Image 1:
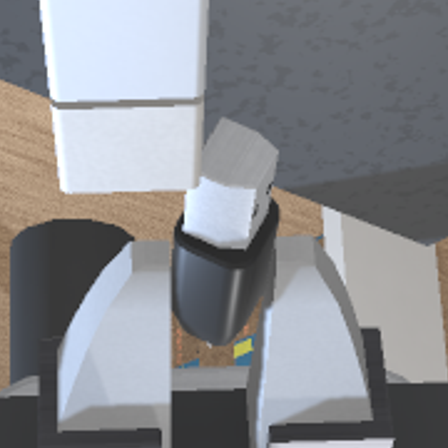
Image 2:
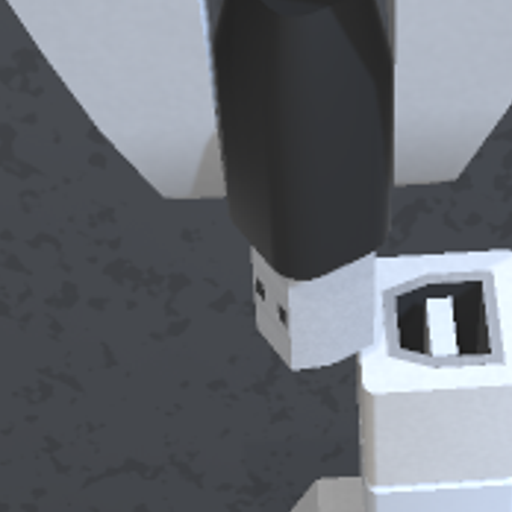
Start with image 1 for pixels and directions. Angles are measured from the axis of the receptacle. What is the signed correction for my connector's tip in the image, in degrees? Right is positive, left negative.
-1.7°

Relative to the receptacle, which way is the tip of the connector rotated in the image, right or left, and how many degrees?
Right, 1.7 degrees

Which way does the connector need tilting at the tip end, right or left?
Left

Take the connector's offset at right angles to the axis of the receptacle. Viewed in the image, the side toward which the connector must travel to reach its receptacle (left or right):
Left

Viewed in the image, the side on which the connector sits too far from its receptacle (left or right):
Right

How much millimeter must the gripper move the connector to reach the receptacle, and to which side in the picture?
11.3 mm to the left

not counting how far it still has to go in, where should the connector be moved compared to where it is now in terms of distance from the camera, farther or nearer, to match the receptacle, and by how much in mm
farther, 1.3 mm

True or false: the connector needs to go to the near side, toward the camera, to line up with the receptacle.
False
